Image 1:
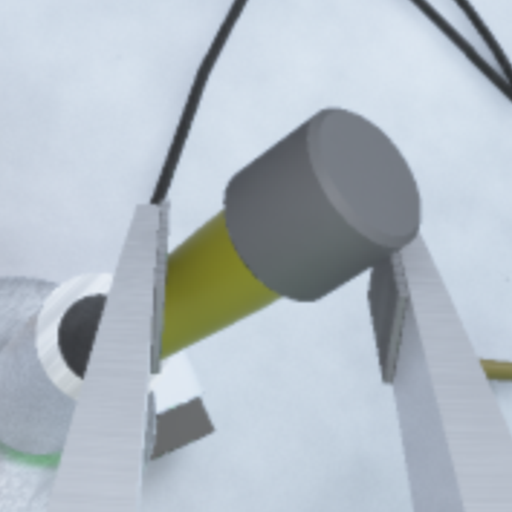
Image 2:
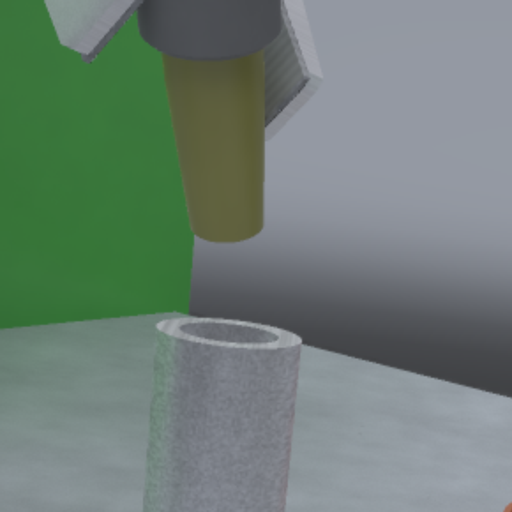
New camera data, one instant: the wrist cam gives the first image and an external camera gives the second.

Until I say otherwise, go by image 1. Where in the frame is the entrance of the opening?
(104, 339)
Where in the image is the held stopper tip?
(133, 332)
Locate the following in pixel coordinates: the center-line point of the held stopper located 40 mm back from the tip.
(332, 199)
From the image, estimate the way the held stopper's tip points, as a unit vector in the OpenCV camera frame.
[-0.60, 0.52, 0.60]
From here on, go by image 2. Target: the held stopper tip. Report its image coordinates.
(227, 224)
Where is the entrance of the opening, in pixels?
(229, 332)
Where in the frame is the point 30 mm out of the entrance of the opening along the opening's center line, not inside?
(247, 128)
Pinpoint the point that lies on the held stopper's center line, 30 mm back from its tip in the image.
(211, 31)
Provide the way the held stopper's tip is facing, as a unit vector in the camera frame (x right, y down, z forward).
[-0.04, 0.76, 0.65]
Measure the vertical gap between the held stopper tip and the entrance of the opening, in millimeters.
15.7 mm
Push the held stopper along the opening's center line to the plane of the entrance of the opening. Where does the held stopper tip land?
(218, 328)
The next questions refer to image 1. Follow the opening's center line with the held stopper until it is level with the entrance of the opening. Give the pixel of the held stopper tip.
(103, 357)
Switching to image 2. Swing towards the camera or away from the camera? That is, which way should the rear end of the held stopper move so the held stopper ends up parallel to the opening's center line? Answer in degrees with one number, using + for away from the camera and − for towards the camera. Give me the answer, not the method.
23
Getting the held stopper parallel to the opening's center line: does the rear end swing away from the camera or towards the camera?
away
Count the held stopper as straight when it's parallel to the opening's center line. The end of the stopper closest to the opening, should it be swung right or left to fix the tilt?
It should be swung left.
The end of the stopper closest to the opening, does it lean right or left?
It leans right.
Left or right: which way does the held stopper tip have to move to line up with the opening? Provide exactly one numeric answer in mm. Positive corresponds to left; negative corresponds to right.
-1.7
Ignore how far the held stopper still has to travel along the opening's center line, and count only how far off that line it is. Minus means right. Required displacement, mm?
-1.7 mm
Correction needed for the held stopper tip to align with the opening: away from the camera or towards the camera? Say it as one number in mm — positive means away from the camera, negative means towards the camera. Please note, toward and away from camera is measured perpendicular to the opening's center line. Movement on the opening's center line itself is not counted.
-2.3
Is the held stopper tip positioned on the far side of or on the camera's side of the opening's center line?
far side
